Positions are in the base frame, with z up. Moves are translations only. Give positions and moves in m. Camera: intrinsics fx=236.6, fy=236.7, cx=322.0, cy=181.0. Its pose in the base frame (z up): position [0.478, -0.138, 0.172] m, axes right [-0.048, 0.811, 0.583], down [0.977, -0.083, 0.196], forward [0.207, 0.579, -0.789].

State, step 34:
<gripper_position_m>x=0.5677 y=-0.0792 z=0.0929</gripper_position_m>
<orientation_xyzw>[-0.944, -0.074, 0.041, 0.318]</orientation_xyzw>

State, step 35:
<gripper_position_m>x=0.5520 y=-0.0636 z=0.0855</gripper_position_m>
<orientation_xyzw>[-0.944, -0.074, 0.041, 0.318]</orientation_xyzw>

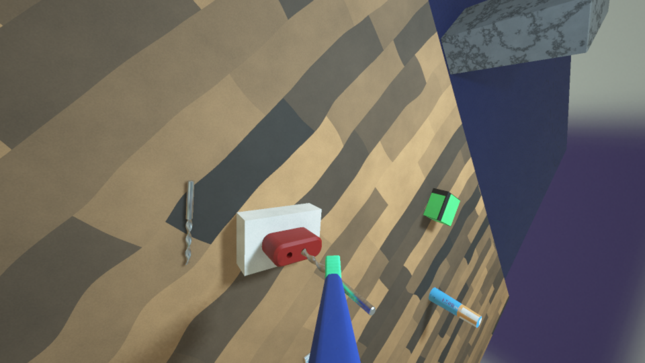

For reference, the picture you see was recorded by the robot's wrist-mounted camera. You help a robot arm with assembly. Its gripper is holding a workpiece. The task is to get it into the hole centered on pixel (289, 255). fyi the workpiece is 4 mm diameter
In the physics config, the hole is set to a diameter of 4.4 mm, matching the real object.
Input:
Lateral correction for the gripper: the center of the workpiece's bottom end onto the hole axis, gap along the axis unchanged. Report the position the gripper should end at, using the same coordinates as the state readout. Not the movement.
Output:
x=0.5620 y=-0.0646 z=0.0855
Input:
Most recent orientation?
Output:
[-0.944, -0.074, 0.041, 0.318]
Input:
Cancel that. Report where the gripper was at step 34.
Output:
x=0.5677 y=-0.0792 z=0.0929
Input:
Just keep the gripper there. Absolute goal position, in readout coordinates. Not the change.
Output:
x=0.5520 y=-0.0636 z=0.0855
